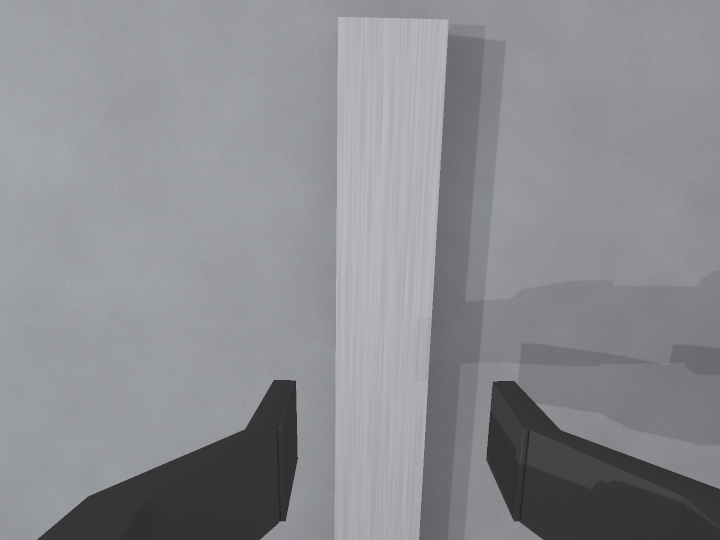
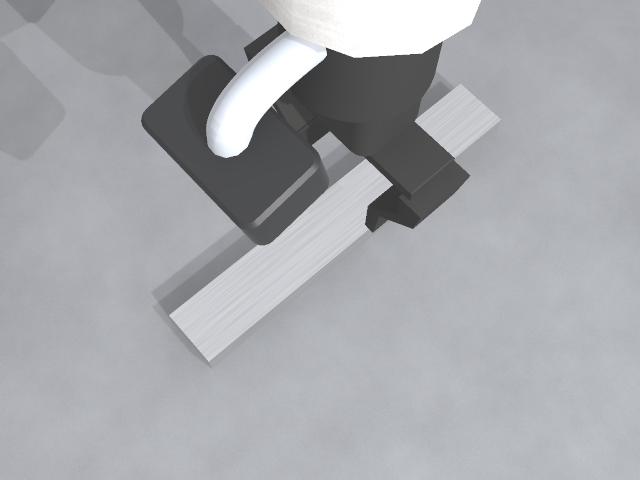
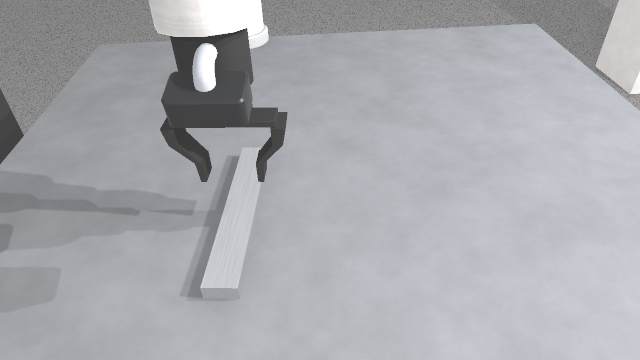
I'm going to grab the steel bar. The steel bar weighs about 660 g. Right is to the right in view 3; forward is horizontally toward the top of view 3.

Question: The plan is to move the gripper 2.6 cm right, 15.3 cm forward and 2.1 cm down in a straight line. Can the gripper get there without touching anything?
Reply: Yes
